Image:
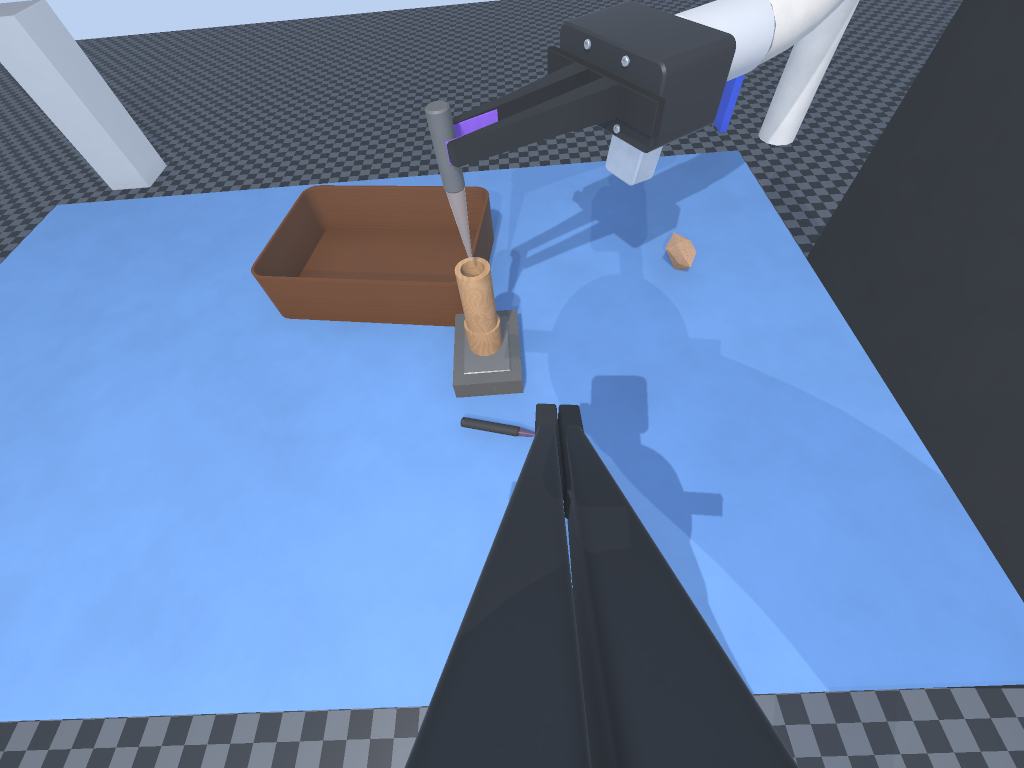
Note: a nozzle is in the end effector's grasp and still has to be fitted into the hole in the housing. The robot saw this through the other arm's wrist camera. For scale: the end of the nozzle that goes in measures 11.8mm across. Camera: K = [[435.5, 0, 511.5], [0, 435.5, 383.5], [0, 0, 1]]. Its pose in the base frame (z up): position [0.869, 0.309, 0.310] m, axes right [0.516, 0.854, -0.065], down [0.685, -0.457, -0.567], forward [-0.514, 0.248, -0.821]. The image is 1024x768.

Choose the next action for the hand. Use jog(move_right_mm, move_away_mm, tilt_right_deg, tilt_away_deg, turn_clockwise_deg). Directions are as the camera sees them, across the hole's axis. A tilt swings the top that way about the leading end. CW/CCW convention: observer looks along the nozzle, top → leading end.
jog(0.1, -1.0, 2, 1, 0)
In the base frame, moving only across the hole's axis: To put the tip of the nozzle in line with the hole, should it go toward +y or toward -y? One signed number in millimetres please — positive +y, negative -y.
-0.3
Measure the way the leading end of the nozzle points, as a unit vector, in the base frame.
[-0.01, 0.04, -1.00]
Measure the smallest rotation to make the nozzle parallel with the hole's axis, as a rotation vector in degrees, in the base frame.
[-2, 0, 0]
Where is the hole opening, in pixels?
[472, 268]
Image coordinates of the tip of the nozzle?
[470, 259]
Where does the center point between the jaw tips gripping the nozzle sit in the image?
[441, 148]
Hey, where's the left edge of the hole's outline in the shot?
[460, 270]
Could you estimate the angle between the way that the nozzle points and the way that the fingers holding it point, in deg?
92 degrees
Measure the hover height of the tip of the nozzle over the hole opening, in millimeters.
7.8 mm
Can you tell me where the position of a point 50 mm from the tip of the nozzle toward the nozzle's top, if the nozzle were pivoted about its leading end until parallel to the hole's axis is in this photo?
[458, 192]
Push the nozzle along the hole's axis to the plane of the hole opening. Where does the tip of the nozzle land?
[472, 267]
